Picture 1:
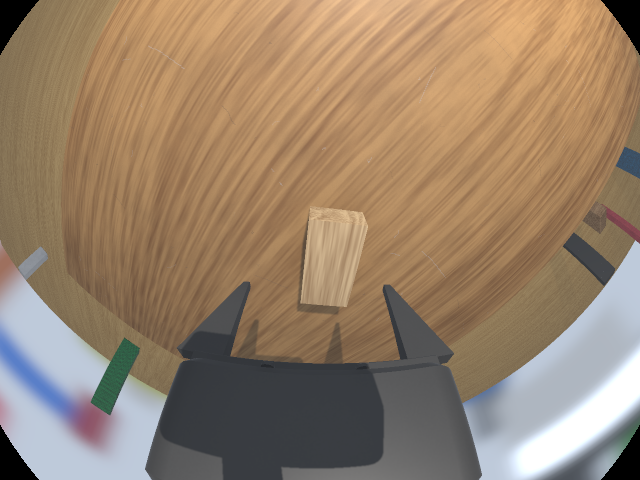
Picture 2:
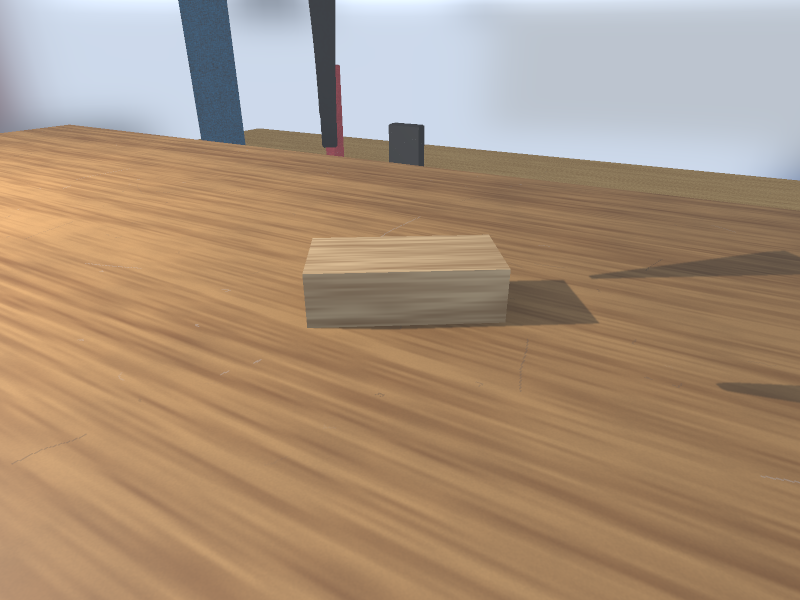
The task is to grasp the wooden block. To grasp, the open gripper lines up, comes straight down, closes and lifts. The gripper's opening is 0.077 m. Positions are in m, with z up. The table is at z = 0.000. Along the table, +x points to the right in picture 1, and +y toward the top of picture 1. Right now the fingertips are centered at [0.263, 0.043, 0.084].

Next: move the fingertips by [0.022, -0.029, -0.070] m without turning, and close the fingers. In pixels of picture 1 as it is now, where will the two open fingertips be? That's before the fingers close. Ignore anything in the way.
[299, 257] and [384, 258]

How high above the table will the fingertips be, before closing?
0.013 m

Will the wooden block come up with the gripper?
Yes

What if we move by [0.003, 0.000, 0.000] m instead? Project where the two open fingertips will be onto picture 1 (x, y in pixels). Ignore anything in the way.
[254, 284] and [387, 286]

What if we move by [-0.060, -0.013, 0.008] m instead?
[169, 301] and [279, 313]

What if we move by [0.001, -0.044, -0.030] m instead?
[270, 300] and [367, 302]

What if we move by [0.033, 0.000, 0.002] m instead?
[305, 287] and [433, 286]

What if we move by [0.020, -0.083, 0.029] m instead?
[292, 390] and [393, 387]

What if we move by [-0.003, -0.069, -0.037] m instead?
[271, 314] and [357, 316]

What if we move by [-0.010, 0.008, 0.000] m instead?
[231, 272] and [368, 276]

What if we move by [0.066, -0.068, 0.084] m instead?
[363, 457] and [472, 432]
